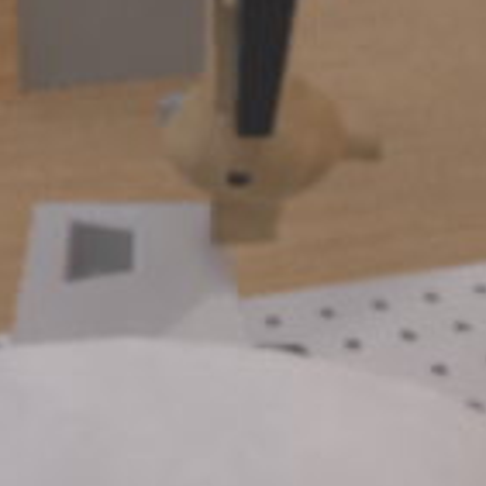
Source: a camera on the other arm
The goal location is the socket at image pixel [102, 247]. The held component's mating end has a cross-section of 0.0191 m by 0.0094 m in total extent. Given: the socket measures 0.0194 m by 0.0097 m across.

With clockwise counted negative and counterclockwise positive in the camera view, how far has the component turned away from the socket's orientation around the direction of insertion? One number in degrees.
-13°

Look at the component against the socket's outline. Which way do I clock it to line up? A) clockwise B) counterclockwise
B

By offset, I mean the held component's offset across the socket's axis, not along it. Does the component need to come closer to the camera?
Yes.

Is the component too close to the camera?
No.

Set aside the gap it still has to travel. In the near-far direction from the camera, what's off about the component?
It's too far from the camera.

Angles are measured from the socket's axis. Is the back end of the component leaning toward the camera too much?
No

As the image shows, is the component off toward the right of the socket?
Yes

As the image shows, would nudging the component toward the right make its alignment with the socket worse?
Yes

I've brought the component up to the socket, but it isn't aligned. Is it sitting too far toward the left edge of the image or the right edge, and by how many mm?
The right edge, 22.0 mm
